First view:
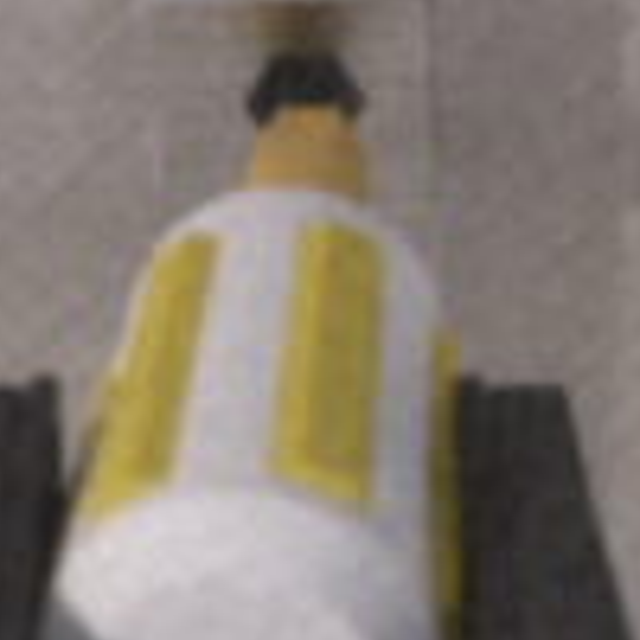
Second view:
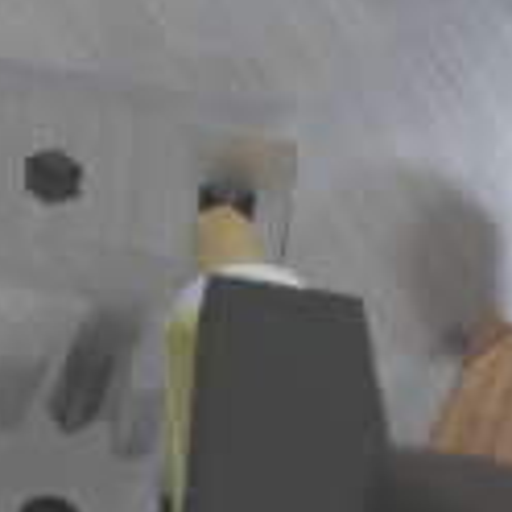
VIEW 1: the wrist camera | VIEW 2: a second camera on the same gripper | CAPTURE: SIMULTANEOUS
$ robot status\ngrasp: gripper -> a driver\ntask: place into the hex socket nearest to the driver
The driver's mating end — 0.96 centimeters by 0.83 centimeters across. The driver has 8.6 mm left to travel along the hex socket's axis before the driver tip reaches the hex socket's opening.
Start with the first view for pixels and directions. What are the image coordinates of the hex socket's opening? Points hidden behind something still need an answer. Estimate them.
x=305, y=102
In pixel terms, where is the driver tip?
x=309, y=155
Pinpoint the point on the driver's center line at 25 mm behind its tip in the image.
x=293, y=278
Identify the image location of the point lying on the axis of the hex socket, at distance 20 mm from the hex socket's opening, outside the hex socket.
x=310, y=234
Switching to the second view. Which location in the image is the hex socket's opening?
x=226, y=206
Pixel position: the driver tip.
x=220, y=231
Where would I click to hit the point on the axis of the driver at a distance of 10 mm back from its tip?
x=227, y=259
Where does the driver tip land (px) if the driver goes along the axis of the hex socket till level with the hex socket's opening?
x=226, y=207
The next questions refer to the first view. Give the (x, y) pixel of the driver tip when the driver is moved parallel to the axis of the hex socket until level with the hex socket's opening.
x=307, y=101
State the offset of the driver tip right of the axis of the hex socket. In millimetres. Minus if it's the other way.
0.2
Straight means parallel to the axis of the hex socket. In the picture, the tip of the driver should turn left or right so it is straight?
left
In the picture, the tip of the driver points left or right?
right
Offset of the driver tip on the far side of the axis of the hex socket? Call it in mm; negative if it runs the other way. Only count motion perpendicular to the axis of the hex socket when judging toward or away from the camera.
-0.1
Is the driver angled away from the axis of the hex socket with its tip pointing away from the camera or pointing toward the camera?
away
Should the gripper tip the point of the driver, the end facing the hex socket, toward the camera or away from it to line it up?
Toward the camera
